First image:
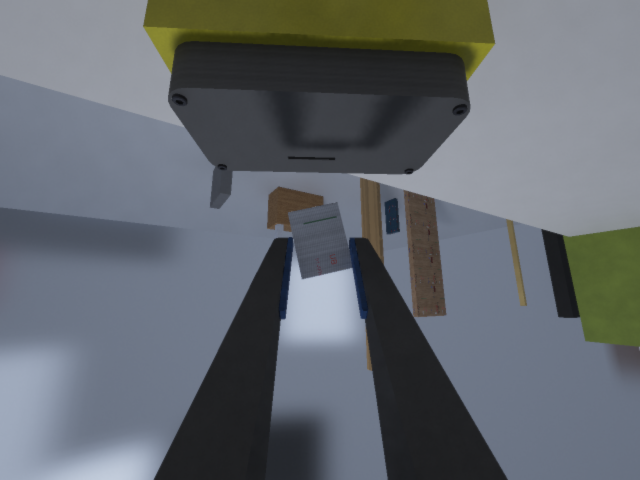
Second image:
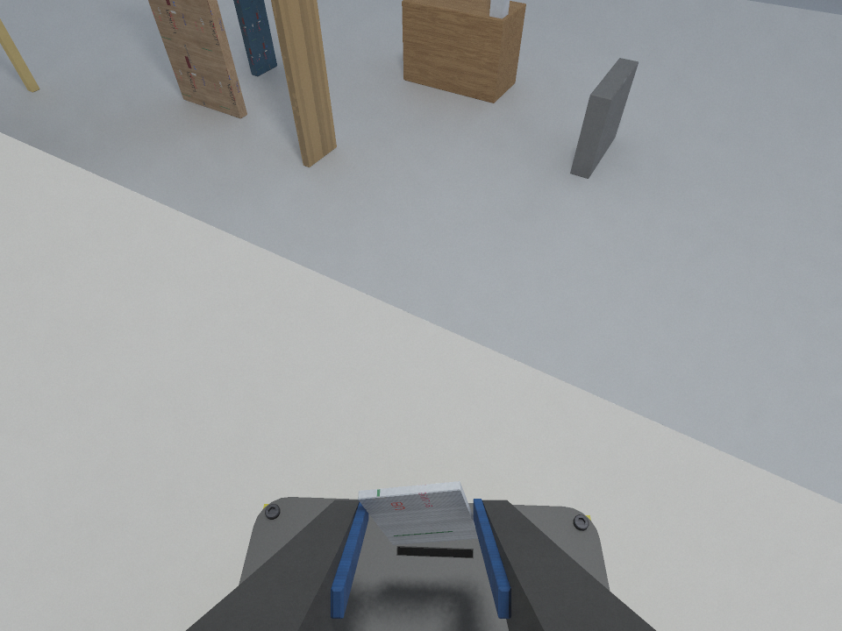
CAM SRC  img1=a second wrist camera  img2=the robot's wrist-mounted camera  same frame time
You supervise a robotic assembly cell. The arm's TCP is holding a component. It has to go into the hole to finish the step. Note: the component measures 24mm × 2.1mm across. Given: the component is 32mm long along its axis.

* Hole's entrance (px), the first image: [311, 158]
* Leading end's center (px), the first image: [312, 207]
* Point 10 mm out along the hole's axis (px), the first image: [311, 176]
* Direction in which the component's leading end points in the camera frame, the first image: [-0.22, -0.95, 0.20]
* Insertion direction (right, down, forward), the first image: [0.00, -0.97, 0.23]
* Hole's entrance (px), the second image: [435, 552]
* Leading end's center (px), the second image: [435, 538]
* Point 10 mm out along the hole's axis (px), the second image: [435, 542]
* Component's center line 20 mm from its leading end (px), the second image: [419, 510]
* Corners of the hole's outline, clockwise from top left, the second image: [397, 546], [472, 549], [472, 557], [397, 554]
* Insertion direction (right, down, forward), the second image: [0.00, 0.66, 0.75]
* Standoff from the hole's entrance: 28.2 mm
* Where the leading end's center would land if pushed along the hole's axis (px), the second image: [433, 567]
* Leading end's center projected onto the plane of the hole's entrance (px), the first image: [312, 154]

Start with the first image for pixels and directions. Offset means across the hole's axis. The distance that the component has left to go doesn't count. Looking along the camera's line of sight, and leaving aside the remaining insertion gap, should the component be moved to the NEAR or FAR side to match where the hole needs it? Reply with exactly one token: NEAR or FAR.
FAR

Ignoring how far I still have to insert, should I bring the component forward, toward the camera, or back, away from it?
I should bring it back.

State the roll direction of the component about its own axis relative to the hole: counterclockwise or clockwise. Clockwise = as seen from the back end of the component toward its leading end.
Counterclockwise

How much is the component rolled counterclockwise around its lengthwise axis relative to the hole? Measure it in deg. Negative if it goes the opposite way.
2

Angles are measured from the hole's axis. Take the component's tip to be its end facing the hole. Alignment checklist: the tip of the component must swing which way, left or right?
right

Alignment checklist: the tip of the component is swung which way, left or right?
left

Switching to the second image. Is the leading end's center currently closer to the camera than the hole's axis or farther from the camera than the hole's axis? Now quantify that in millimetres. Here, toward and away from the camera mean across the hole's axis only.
4.7 mm closer

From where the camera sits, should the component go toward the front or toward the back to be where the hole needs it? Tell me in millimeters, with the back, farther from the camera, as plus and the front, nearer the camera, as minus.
+4.7 mm
